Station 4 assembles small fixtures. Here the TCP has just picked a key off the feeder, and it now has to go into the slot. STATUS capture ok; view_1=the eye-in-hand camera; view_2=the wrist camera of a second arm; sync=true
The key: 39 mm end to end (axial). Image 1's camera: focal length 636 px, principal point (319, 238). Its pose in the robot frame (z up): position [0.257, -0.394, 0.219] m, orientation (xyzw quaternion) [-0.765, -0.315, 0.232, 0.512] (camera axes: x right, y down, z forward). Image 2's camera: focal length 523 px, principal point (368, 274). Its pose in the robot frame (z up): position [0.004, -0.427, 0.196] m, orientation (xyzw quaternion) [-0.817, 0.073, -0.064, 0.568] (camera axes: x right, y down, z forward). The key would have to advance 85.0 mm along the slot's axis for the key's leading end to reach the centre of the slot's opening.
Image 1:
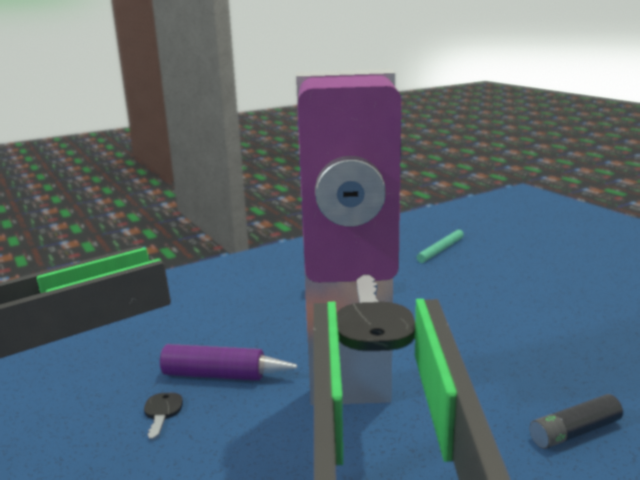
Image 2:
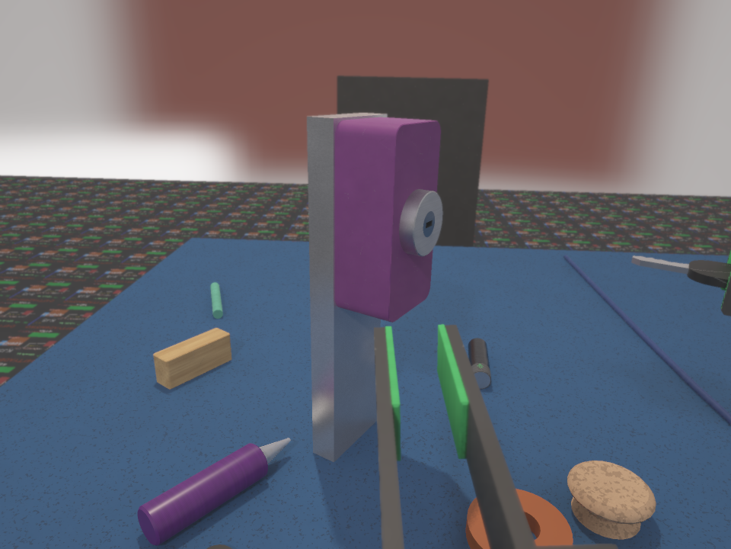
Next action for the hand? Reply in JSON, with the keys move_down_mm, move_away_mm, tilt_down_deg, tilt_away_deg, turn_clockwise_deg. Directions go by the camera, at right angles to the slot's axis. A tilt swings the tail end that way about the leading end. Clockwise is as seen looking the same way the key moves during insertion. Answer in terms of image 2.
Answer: {"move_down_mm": 0.0, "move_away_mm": 0.0, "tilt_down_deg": 0, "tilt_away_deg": 0, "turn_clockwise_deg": 0}
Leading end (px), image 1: (366, 278)
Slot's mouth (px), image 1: (350, 194)
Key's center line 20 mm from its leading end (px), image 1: (372, 309)
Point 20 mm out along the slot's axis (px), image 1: (353, 209)
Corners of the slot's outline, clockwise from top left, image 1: (343, 191), (358, 191), (358, 196), (343, 197)
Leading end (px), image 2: (632, 259)
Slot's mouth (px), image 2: (428, 224)
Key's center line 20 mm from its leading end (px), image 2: (693, 269)
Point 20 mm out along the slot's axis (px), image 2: (470, 231)
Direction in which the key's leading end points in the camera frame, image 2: [-0.85, -0.20, 0.49]
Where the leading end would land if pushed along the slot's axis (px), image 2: (428, 224)
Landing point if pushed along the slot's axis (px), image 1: (350, 194)
